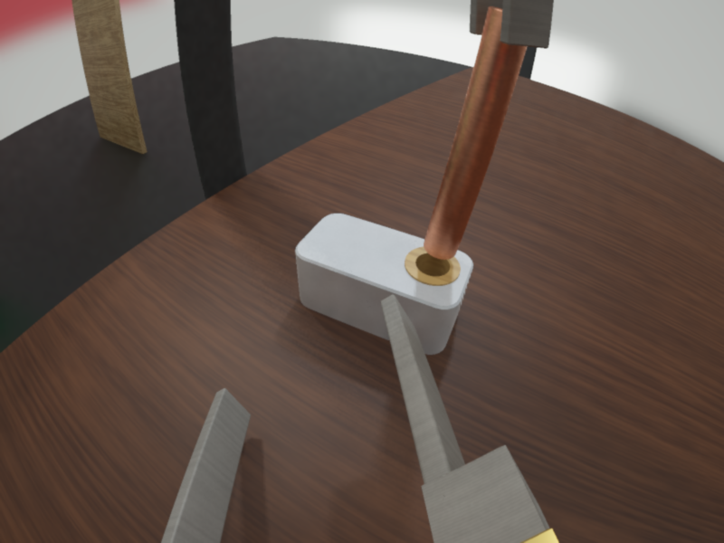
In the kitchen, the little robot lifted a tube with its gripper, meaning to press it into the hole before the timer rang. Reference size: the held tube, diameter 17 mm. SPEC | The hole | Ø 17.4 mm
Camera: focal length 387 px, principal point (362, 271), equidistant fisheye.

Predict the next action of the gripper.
Tilt the tube's tail end 5° left, pivoting on its tip. Move the tube 1.7 mm left and 5.9 mm towards the camera. Then slide it straight in.
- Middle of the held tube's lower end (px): (440, 247)
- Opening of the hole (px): (432, 264)
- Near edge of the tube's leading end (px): (437, 258)
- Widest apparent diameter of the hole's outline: 35 px
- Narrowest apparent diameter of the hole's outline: 23 px
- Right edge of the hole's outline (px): (449, 268)
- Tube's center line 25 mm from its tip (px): (453, 206)
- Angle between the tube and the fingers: 10°
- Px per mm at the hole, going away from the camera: 1.3
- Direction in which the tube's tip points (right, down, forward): [-0.13, 0.70, 0.70]
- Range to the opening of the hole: 19.2 cm
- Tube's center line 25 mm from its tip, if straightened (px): (449, 205)
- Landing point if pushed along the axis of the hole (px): (437, 257)
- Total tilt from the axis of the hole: 5°
